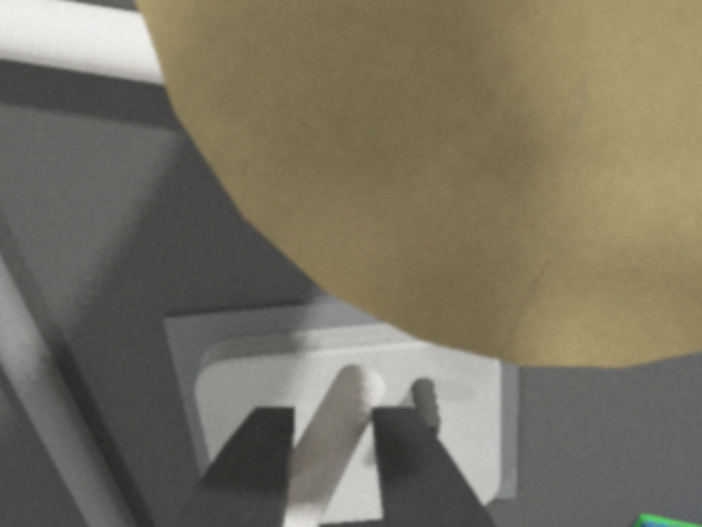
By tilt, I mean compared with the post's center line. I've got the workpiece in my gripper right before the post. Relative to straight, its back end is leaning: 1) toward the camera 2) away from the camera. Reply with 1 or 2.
2
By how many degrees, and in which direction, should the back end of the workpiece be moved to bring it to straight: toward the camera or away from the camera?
5°, toward the camera
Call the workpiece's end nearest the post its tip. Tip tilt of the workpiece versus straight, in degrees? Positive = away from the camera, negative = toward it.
-5°
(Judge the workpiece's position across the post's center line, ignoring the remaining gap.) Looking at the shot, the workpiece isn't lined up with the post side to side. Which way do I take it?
Right
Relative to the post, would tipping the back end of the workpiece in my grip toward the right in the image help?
Yes
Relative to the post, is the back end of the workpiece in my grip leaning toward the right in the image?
No
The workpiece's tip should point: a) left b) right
a
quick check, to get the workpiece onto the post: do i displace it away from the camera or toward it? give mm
away from the camera, 20 mm
